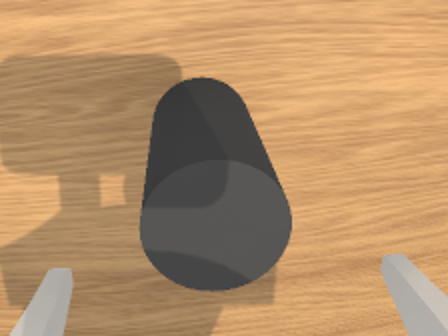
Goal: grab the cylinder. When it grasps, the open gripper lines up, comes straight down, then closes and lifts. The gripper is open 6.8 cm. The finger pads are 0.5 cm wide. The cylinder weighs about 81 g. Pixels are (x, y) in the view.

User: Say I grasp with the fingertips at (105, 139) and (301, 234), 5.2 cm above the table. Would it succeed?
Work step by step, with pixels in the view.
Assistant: Way in: clear.
The fingers overlap it by 2.8 cm from their tips.
Width at the pads: 3.7 cm
Once gripped, the pads press on it head-on.
Weight: about 81 g
Center of mass: (207, 165), 0.3 cm horizontally from the middle of where it's gripped
The pads can hold that.
Answer: Yes.
